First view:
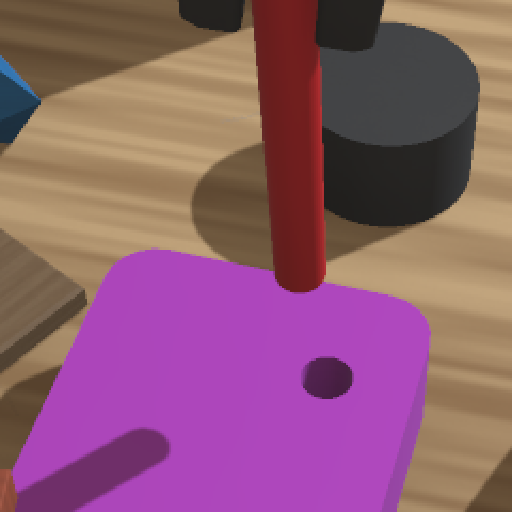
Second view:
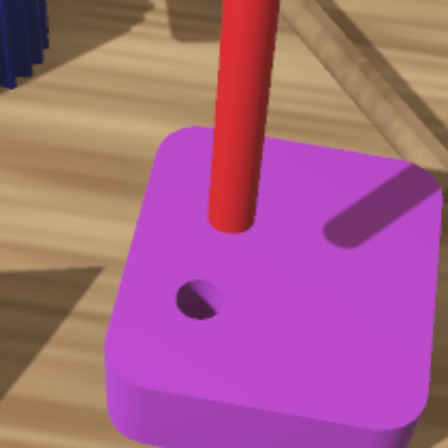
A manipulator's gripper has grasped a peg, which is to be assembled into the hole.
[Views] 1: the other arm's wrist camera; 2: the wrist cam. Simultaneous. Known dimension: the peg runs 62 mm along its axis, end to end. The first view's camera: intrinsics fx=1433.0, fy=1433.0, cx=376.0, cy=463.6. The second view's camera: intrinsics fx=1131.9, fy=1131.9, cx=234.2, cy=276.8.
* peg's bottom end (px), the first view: (300,271)
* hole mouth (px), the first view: (326,377)
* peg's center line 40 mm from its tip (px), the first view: (286,37)
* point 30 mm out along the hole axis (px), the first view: (326,218)
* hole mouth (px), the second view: (199,299)
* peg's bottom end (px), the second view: (231,217)
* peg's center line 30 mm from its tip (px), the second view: (249,25)
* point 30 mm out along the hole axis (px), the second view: (210,164)
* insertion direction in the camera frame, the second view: [-0.07, 0.58, 0.81]
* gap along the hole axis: 20.1 mm
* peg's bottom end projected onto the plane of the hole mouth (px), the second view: (221,302)
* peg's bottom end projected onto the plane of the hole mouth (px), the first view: (302,373)
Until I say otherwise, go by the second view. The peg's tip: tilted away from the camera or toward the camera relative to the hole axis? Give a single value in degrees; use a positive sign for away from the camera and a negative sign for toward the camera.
-8
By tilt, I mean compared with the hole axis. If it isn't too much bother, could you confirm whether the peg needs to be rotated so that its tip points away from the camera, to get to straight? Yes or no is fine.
Yes
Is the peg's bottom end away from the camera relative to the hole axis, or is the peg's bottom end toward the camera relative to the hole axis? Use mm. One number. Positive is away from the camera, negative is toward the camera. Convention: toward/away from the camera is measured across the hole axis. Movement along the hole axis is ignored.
-0.2
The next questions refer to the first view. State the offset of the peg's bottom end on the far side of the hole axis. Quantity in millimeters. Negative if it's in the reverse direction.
0.7
